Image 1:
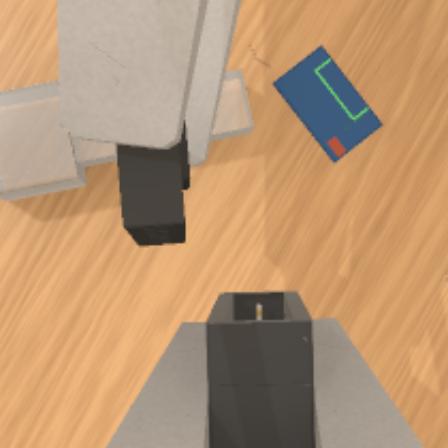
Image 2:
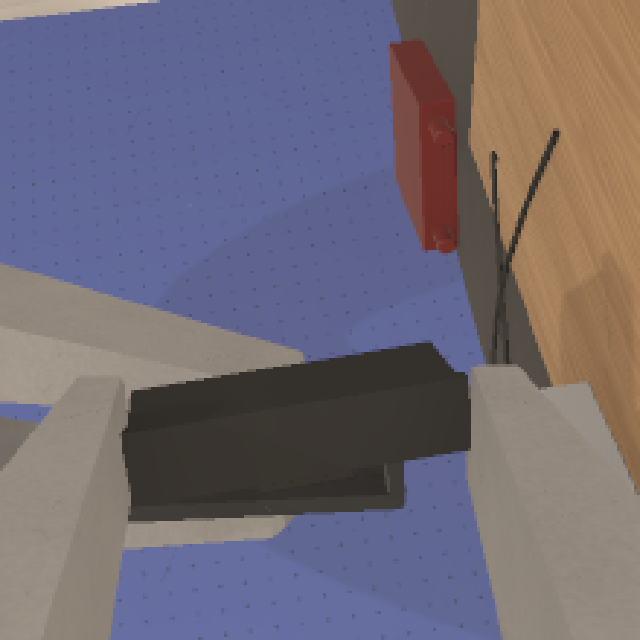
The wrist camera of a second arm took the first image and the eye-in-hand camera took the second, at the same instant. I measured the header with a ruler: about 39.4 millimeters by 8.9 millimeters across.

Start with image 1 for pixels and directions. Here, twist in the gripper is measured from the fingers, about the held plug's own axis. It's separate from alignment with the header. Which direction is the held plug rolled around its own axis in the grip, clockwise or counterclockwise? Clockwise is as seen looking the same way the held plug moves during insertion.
counterclockwise
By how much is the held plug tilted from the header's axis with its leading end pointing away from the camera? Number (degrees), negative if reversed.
-6
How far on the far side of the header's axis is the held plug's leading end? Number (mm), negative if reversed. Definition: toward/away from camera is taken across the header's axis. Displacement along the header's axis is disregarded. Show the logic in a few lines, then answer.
Image 1: leading end at (158, 236), header at (258, 304)
Image 2: leading end at (286, 396), header at (248, 473)
Let g be the gap along the axis, d the offset away from image 1's camera, and s the offset to the right in image 1
s ≈ -15.2 mm
In image 1 it looks 11.2 mm out along the axis: 0.99 g + 0.1 d + 0.01 s = 11.2
In image 2 it looks 4.2 mm across the axis (right is positive): 0.98 d + 0.18 s = 4.2
Solving: g = 10.8 mm, d = 7.1 mm
So: 7.1
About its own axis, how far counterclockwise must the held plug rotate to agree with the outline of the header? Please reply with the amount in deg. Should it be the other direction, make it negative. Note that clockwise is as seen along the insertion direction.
-5
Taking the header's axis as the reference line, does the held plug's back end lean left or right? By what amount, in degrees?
left, 3°
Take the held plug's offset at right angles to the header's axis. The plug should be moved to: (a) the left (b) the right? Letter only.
b
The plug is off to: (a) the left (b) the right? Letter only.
a
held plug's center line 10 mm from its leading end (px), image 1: (153, 174)
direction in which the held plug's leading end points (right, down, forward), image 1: [0.09, 1.00, -0.02]
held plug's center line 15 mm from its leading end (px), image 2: (298, 434)
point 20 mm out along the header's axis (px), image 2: (244, 540)
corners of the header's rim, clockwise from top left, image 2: (107, 451), (386, 437), (388, 494), (113, 508)
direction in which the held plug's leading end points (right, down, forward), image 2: [-0.10, -0.26, 0.96]
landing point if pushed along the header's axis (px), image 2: (286, 368)
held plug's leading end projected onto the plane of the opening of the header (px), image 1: (161, 303)
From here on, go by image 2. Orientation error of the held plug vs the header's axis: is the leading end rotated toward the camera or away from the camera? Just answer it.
away
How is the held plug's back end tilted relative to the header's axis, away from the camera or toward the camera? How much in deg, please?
toward, 4°
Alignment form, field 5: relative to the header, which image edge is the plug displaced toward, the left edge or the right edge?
Right edge
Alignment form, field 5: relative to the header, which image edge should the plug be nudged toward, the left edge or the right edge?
Left edge
